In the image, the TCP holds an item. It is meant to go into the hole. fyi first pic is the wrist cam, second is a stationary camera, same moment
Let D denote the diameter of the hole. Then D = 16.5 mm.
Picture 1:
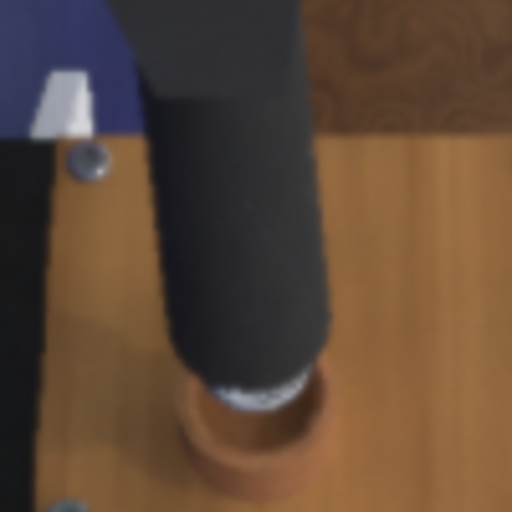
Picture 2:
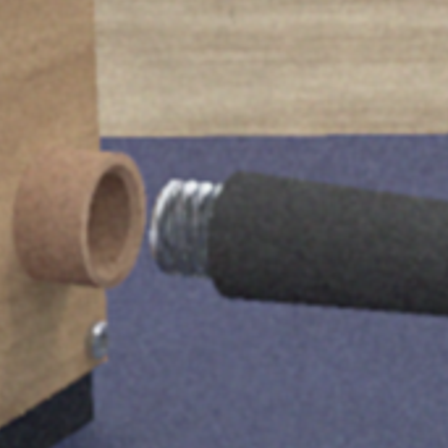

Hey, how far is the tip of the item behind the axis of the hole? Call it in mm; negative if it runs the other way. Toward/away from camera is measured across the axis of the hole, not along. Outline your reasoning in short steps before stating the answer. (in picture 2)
Picture 2: tip at [170, 227], hole at [114, 221]
Picture 1: tip at [253, 358], hole at [255, 392]
Let g be the gap along the axis, d the offset away from picture 2's camera, and s the offset downward in picture 2
s ≈ -0.1 mm
In picture 2 it looks 9.2 mm out along the axis: 0.89 g + 0.46 d = 9.2
In picture 1 it looks 4.5 mm out along the axis: 0.42 g - 0.82 d + 0.38 s = 4.5
Solving: g = 10.4 mm, d = -0.2 mm
Answer: -0.2

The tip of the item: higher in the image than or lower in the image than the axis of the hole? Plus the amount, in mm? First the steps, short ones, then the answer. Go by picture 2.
Tip at [170, 227], hole at [114, 221]
Gap along the axis ≈ 10.4 mm
Pushed straight in, it lands at [113, 220]
Its miss has a component of 0.8 px toward the top of the picture
Scale that way ≈ 6.09 px/mm
Offset = 0.8 / 6.09 = 0.1 mm
Answer: Higher, 0.1 mm

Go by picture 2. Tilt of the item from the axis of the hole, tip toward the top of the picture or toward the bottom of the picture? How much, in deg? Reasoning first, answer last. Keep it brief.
Tip at [170, 227]
30 mm back along its center line: [338, 246]
If it were straight, that would be at [338, 247]
The difference has a component of 0.8 px toward the top of the picture
At about 6.29 px/mm, that's 0.8 / 6.29 = 0.1 mm
Its rear end leans asin(0.1 / 30) = 0° that way
Answer: 0°
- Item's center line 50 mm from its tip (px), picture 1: [231, 154]
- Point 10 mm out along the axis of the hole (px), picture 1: [252, 361]
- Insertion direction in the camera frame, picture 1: [0.00, 0.34, 0.94]
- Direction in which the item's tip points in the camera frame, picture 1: [0.00, 0.34, 0.94]
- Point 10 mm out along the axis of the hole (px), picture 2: [168, 228]
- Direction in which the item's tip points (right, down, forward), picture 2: [-0.92, -0.14, 0.37]
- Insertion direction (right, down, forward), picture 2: [-0.92, -0.14, 0.37]
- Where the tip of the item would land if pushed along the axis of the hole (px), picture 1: [257, 392]
